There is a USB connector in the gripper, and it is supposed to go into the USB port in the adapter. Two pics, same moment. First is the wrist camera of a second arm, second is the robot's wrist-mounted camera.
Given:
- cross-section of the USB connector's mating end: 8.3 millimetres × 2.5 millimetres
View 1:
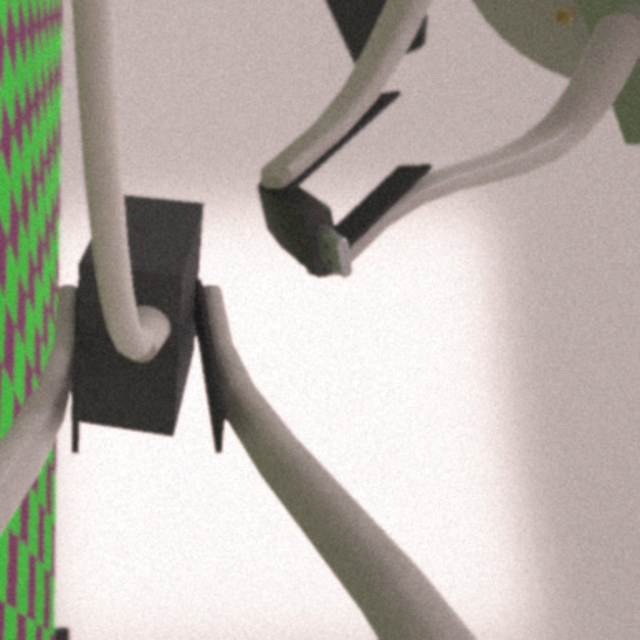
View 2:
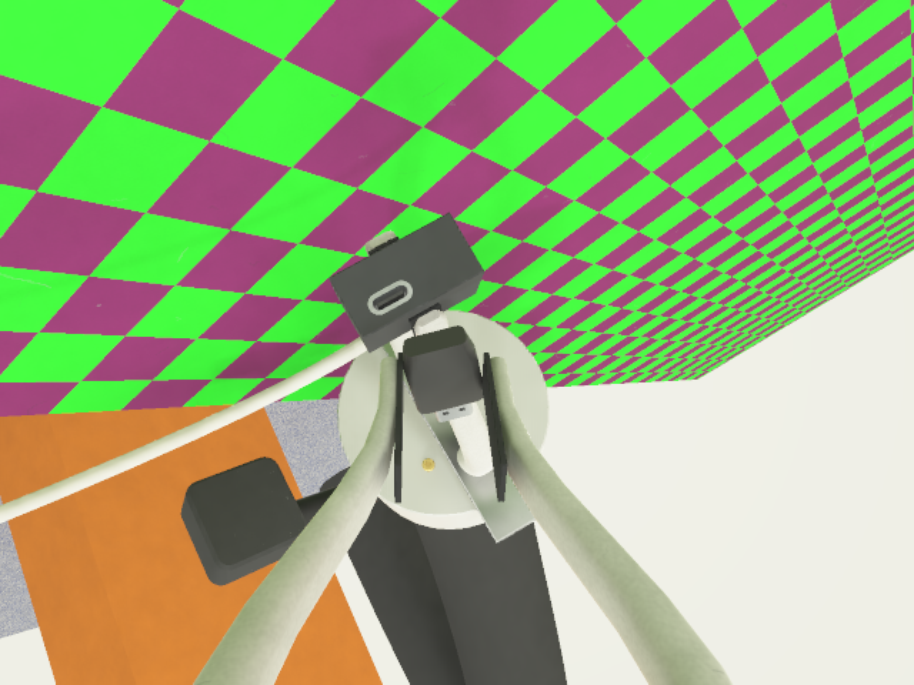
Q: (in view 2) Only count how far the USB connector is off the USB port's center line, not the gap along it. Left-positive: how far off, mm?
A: -14.7 mm
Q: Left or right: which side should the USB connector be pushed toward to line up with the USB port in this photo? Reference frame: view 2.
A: left
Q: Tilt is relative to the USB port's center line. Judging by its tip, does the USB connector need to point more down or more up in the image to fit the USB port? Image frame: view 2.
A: up
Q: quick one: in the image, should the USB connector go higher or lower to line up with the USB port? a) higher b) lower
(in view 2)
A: a
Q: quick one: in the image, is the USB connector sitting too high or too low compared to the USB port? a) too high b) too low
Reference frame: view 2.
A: b
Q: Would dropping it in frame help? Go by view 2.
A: No
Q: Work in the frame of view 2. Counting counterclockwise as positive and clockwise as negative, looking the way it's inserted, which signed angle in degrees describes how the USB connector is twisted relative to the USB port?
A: -17°
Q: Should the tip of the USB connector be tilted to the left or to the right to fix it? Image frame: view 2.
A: The tip should be tilted to the left.
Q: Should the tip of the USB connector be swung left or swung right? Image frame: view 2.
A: It should be swung left.
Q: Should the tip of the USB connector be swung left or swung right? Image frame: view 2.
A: It should be swung left.
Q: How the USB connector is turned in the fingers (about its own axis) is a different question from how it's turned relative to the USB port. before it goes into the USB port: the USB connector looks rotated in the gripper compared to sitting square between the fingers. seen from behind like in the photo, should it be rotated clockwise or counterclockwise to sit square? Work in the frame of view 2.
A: clockwise
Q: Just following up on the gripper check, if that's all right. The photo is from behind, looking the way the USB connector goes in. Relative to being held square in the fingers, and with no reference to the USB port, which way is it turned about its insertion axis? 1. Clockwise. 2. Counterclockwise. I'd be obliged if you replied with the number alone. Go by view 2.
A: 2
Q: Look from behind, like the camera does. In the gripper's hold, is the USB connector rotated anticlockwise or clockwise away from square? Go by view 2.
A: It's rotated anticlockwise by 10 degrees.
